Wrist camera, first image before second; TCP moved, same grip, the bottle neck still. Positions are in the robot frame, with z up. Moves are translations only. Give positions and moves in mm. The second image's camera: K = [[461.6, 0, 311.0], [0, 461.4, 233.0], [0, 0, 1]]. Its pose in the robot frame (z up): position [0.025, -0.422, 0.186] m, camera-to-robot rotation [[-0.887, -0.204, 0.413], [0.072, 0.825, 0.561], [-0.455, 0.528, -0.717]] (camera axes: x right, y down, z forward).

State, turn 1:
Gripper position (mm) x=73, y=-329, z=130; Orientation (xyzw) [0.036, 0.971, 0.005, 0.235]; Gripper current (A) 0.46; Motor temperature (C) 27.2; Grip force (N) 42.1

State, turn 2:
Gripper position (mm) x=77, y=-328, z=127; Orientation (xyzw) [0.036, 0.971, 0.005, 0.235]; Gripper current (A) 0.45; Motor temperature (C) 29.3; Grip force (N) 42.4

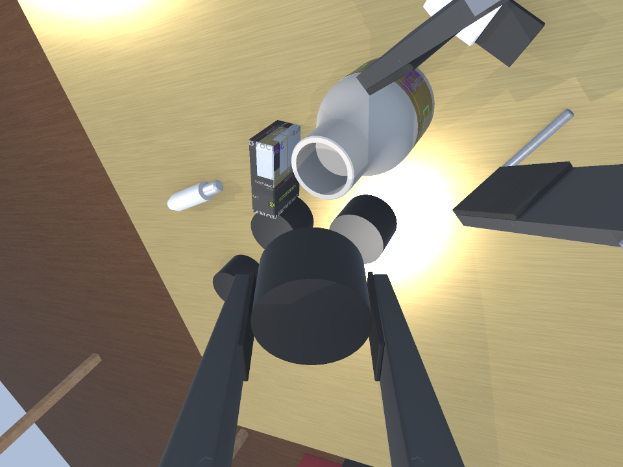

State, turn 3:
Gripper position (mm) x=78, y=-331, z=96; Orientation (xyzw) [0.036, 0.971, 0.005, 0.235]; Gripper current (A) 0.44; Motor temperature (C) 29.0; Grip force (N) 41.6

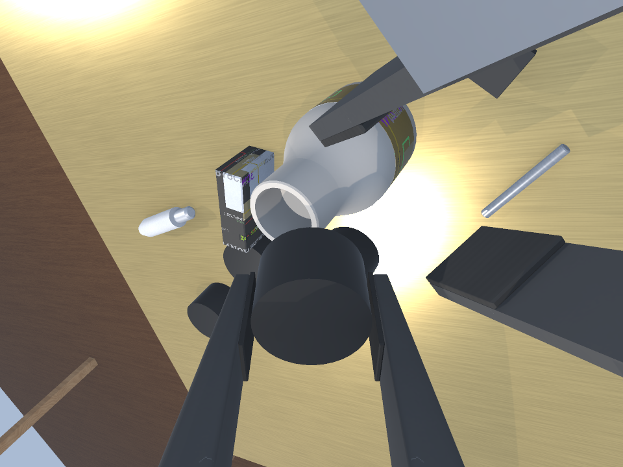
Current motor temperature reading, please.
29.0 C

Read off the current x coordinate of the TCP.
78 mm

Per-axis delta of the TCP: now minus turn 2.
x=1, y=-3, z=-31

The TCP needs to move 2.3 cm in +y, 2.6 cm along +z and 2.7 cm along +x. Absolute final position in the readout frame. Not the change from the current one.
x=105, y=-308, z=122

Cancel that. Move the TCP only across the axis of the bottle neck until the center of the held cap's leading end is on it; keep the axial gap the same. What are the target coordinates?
x=95, y=-340, z=96
